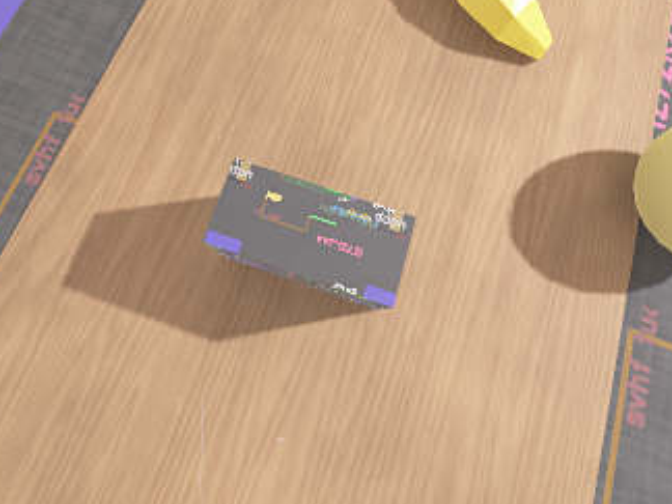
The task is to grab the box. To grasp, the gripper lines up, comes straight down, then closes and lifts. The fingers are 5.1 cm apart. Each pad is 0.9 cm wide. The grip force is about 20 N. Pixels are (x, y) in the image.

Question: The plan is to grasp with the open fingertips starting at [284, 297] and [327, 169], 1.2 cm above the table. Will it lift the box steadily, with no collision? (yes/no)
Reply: yes
